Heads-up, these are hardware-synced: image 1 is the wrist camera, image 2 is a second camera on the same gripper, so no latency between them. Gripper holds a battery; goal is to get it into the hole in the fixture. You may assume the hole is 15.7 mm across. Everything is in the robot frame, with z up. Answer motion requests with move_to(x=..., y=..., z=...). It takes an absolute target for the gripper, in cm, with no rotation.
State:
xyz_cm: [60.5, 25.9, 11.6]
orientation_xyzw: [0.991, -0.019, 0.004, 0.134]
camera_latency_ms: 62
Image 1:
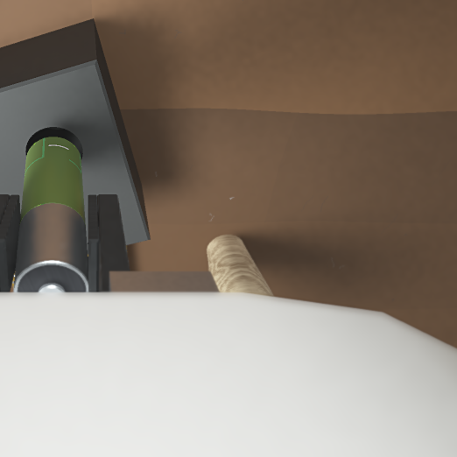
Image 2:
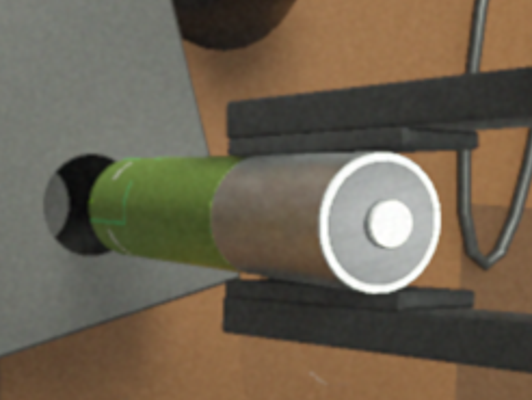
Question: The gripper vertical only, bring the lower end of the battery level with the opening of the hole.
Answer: move_to(x=60.5, y=25.9, z=10.7)
